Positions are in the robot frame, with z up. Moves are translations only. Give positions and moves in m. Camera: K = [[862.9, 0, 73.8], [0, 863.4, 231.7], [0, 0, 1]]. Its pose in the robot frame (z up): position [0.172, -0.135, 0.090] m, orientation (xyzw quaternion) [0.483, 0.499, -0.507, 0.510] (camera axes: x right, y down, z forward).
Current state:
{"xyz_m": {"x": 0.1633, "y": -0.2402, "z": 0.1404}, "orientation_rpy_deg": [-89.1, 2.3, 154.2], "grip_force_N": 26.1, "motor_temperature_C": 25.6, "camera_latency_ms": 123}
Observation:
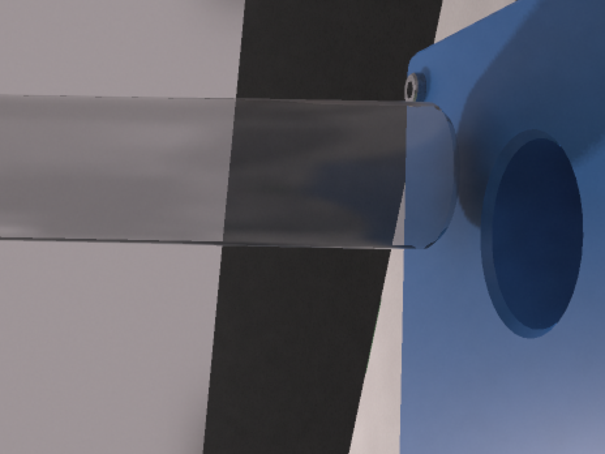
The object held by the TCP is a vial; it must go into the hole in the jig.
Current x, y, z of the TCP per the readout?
{"x": 0.1633, "y": -0.2402, "z": 0.1404}
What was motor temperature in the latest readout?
25.6 C
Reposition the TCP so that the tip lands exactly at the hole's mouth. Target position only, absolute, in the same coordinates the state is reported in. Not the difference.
{"x": 0.1696, "y": -0.2251, "z": 0.1368}
